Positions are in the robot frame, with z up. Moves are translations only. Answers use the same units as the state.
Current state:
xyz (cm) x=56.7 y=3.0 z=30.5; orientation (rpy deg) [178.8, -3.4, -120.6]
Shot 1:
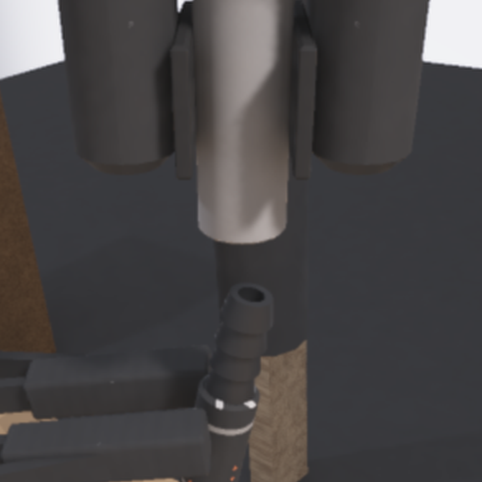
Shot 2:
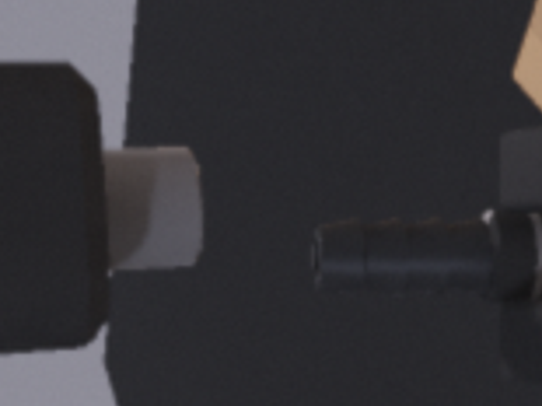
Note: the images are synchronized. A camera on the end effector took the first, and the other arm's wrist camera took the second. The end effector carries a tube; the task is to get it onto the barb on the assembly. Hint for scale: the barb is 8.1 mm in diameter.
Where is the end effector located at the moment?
x=56.7 y=3.0 z=30.5
